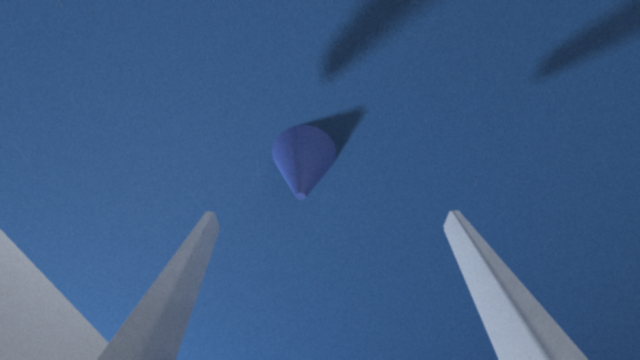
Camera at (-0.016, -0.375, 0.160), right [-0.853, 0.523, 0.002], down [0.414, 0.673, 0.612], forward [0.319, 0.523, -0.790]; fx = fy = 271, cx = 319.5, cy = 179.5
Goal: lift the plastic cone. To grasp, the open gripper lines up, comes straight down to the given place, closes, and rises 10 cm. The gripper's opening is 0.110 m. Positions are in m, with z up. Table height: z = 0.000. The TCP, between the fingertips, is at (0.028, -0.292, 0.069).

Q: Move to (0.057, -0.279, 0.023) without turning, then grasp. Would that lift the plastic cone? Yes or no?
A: No

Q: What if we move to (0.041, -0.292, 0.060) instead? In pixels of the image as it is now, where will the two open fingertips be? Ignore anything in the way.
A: (203, 216) and (415, 215)

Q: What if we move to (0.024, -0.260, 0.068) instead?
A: (265, 250) and (470, 249)

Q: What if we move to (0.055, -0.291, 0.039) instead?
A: (199, 199) and (383, 199)

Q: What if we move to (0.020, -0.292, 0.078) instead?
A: (225, 228) and (474, 227)

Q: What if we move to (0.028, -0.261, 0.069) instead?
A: (258, 254) and (462, 253)

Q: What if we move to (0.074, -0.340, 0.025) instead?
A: (118, 142) and (313, 141)
